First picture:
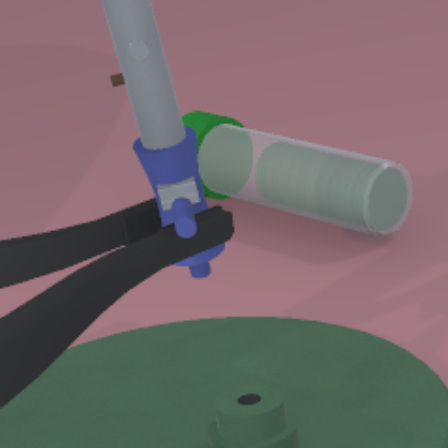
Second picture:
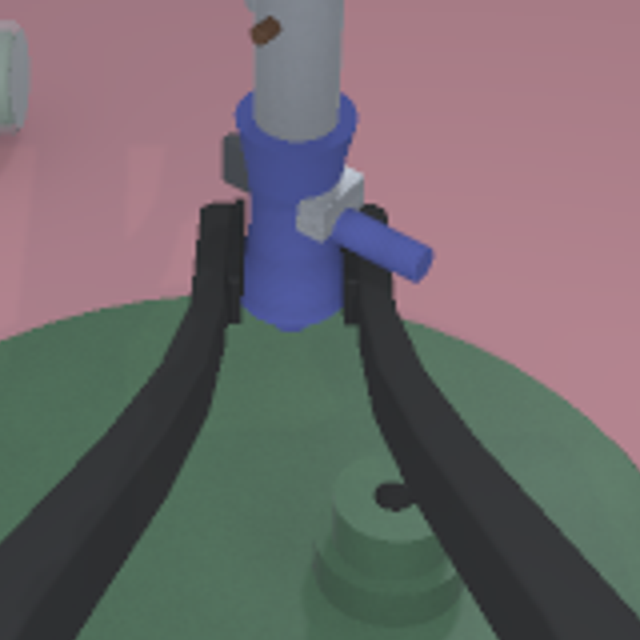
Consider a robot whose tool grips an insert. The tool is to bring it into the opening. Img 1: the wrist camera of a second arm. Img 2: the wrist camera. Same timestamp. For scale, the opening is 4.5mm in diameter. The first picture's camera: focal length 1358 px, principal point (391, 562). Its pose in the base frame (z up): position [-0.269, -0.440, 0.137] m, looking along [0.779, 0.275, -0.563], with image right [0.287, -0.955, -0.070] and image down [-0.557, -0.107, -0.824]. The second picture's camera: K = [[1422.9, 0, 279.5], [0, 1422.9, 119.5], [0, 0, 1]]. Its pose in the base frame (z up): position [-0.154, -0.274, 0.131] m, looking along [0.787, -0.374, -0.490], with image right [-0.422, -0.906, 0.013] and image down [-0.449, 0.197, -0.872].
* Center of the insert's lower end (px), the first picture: (201, 273)
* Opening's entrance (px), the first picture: (249, 399)
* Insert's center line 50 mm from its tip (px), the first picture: (128, 9)
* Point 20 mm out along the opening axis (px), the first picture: (235, 304)
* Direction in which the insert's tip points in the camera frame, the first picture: [0.16, 0.75, 0.64]
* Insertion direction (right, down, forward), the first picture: [0.07, 0.82, 0.56]
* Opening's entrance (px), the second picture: (394, 496)
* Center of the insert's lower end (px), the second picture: (290, 319)
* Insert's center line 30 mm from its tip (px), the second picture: (297, 90)
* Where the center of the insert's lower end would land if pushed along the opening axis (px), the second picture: (287, 478)
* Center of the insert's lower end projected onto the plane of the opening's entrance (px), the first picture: (218, 378)

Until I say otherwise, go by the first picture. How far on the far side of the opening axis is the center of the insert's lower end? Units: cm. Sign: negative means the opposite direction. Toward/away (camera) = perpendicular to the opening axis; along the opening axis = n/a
1.09

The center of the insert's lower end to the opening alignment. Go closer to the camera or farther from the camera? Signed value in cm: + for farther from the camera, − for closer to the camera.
-1.09

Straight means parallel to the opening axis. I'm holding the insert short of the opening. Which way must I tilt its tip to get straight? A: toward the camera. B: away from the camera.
A

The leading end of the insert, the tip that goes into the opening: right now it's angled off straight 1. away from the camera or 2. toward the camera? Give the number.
1

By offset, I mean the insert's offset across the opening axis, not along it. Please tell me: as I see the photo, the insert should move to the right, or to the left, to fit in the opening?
To the right

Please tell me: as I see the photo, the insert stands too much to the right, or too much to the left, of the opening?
Too much to the left

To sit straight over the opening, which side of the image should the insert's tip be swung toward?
Left

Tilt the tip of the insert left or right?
Left
